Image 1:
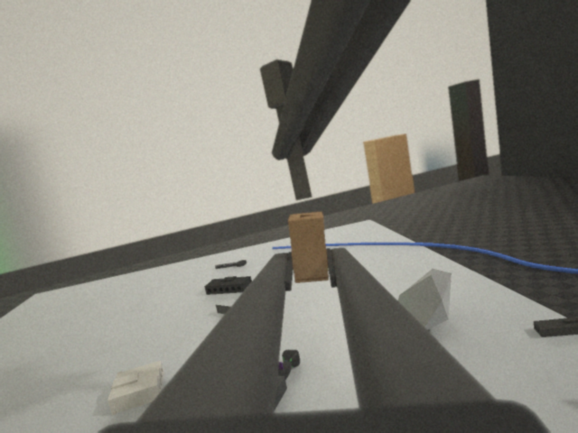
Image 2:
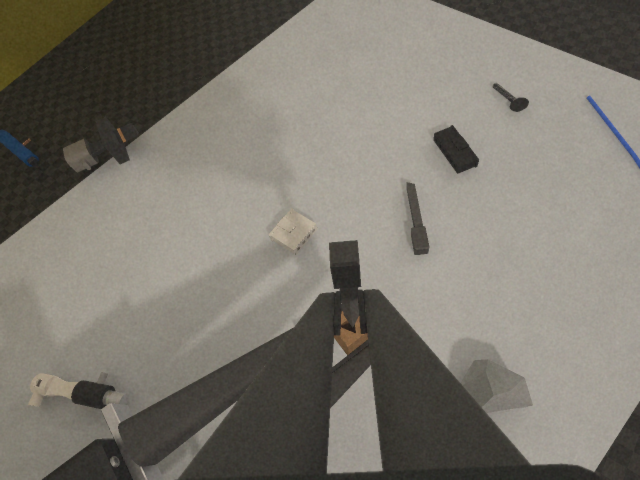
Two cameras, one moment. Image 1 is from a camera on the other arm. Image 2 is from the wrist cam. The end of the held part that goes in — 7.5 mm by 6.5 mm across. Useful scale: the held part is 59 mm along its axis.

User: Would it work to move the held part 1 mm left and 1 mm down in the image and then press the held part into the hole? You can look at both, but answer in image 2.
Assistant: Not yet. Swing the held part's back end 7° down in the image, pivoting on its tip. Roll it 34° counterclockwise, as seen from its back end. Then make that move, and slide it straight in.
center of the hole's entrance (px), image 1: (305, 215)
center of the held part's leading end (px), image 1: (304, 198)
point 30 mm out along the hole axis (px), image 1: (299, 147)
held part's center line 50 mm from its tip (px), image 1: (279, 84)
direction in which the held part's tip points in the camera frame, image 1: [0.22, 0.97, 0.12]
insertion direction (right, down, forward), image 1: [0.10, 0.98, 0.18]
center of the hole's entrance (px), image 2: (349, 325)
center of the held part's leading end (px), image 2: (352, 319)
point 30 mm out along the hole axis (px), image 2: (347, 306)
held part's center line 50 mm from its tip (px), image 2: (345, 265)
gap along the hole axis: 7 mm
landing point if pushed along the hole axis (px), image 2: (352, 323)
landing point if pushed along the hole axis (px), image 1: (306, 214)
